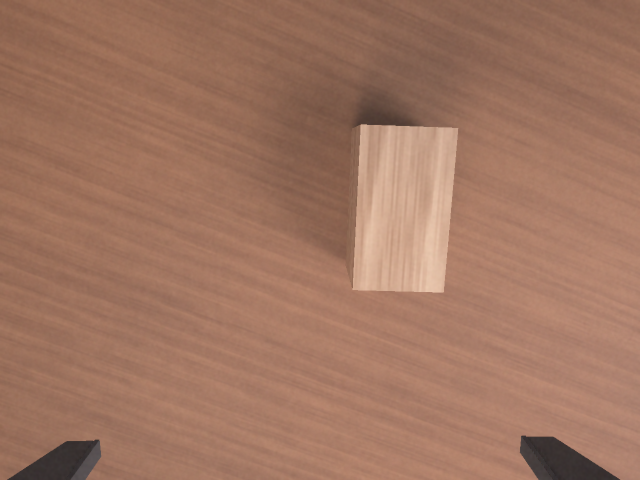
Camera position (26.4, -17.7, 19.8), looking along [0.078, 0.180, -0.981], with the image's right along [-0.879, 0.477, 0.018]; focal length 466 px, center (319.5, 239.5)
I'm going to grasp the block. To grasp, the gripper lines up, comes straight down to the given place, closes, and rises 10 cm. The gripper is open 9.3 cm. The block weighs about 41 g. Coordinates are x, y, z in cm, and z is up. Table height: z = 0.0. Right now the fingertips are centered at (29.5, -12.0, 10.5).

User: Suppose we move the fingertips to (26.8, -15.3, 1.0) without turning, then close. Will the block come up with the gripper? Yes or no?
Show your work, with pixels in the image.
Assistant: Open fingertips: (217, 204) and (446, 204)
Their height above the table: 1.0 cm
Way in: clear.
The fingers overlap it by 2.6 cm from their tips.
Width at the pads: 3.2 cm
Once gripped, the pads press on it head-on.
Weight: about 41 g
Center of mass: (394, 205), 0.1 cm horizontally from the middle of where it's gripped
The pads can hold that.
Answer: Yes
